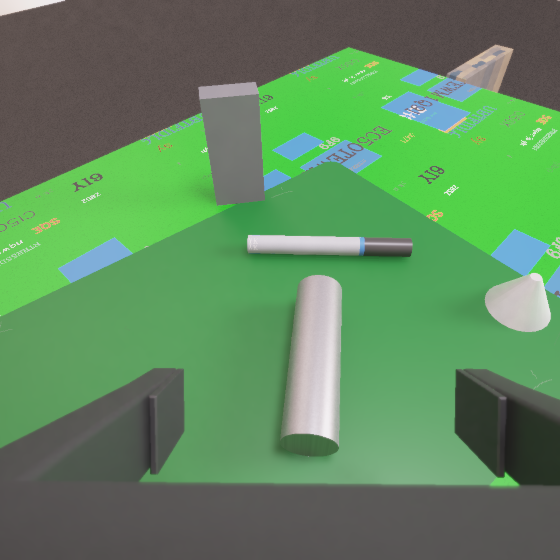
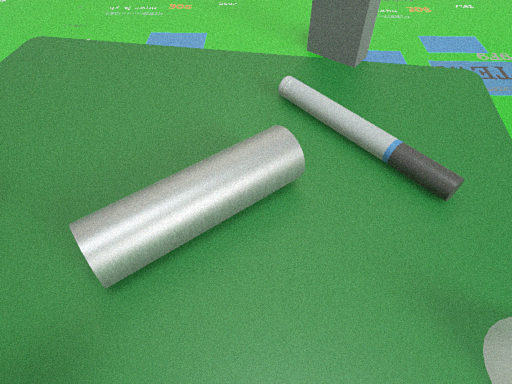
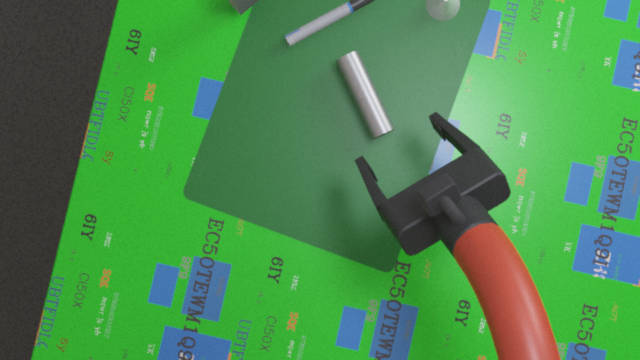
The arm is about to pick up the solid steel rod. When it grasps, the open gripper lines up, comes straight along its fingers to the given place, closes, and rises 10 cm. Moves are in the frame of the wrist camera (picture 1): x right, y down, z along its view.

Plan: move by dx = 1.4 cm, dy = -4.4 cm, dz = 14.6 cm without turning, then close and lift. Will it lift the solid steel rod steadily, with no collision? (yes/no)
no

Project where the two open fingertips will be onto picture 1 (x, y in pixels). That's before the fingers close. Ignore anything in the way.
(251, 278) and (388, 278)
